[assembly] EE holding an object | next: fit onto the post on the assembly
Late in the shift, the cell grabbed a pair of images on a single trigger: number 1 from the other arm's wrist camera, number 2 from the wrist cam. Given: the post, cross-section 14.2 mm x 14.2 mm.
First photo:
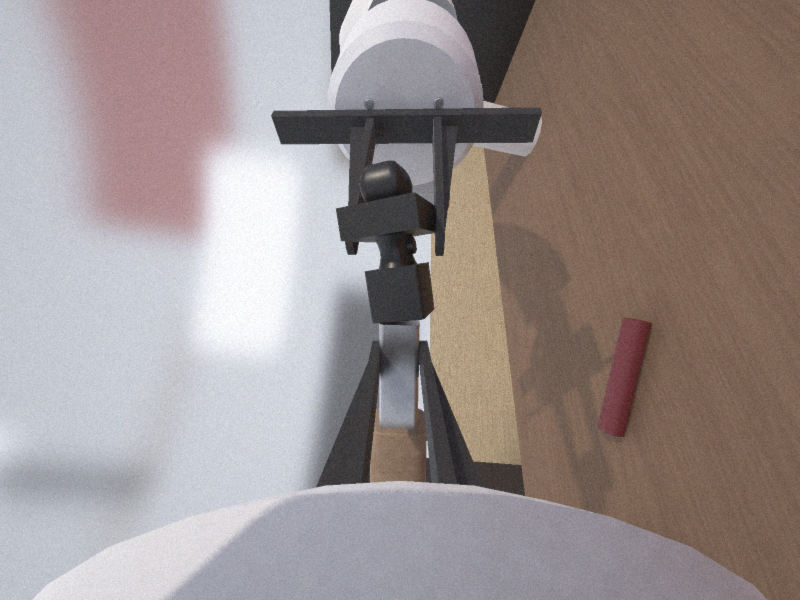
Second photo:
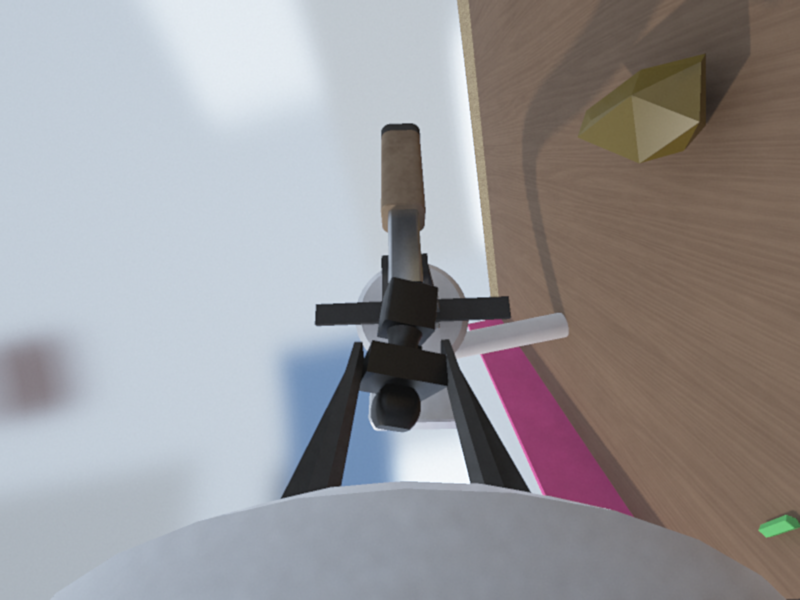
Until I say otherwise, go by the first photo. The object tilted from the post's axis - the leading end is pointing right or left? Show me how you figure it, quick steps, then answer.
Leading end at [404, 316]
50 mm back along its center line: [385, 177]
If it were straight, that would be at [406, 175]
The difference has a component of 20.9 px left
At about 2.85 px/mm, that's 20.9 / 2.85 = 7.3 mm
Its tail end leans asin(7.3 / 50) = 8° that way, so its leading end points right
Final answer: Right
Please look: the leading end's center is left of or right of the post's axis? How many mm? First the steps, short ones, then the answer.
Leading end at [404, 316], post at [400, 321]
Gap along the axis ≈ 1.7 mm
Pushed straight on, it lands at [404, 320]
Its miss has a component of 4.3 px right
Scale that way ≈ 2.7 px/mm
Offset = 4.3 / 2.7 = 1.6 mm
Final answer: 1.6 mm right
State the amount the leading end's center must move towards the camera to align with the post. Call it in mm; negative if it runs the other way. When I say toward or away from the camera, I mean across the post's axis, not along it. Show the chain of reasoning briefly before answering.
The first photo: leading end at [404, 316], post at [400, 321]
The second photo: leading end at [409, 292], post at [405, 289]
Let g be the gap along the axis, d the offset away from the first photo's camera, and s the offset to the right in the first photo
s ≈ 1.6 mm
In the first photo it looks 1.9 mm out along the axis: 0.98 g + 0.2 d = 1.9
In the second photo it looks 1.1 mm out along the axis: 0.87 g - 0.49 d - 0.01 s = 1.1
Solving: g = 1.8 mm, d = 0.9 mm
Final answer: 0.9
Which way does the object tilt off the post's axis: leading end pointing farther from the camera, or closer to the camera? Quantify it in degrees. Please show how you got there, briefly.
If it were straight, the object would be seen about 79° from end-on
It's seen about 80° from end-on
Its tail end leans 80 - 79 = 1° farther from the camera, so its leading end points closer to the camera
Final answer: 1° closer
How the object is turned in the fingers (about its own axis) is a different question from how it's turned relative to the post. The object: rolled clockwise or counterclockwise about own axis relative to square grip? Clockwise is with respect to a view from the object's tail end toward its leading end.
Clockwise
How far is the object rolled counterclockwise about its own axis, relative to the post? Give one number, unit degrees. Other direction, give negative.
-14
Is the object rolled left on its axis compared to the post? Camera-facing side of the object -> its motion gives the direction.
Yes
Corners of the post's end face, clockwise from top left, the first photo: [383, 317], [419, 317], [419, 325], [379, 324]
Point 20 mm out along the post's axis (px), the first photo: [401, 266]
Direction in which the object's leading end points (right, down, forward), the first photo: [0.14, 0.98, 0.12]
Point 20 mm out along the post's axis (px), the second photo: [407, 334]
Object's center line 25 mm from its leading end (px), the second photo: [402, 349]
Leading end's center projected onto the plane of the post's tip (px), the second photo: [409, 288]
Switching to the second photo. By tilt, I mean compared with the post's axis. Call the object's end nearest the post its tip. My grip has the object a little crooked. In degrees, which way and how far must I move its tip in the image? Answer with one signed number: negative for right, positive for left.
8°
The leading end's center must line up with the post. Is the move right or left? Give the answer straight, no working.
Left
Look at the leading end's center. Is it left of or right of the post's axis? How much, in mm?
1.6 mm right
